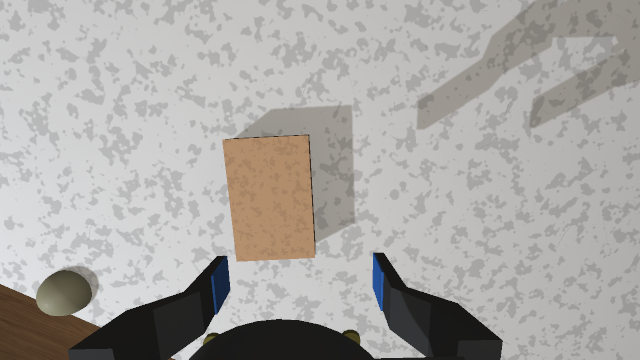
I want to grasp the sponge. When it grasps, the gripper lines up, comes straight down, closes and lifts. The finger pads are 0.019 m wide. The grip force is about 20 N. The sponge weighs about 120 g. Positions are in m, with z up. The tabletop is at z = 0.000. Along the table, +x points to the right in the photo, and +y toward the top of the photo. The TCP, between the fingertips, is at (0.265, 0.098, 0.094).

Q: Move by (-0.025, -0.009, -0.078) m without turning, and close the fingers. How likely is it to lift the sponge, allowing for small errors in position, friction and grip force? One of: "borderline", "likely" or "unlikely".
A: likely

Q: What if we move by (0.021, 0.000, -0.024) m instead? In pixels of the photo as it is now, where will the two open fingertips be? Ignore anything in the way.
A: (277, 251) and (399, 248)

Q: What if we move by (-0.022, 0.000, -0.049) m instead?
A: (219, 234) and (325, 232)

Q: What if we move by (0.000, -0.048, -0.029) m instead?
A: (248, 317) and (360, 314)

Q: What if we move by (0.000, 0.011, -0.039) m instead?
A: (248, 224) and (360, 222)

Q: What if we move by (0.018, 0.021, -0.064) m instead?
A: (281, 199) and (381, 197)

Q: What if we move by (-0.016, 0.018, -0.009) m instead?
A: (201, 232) and (339, 229)

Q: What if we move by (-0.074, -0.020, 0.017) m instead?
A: (55, 332) and (214, 329)

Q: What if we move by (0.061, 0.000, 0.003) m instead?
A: (350, 276) and (497, 272)
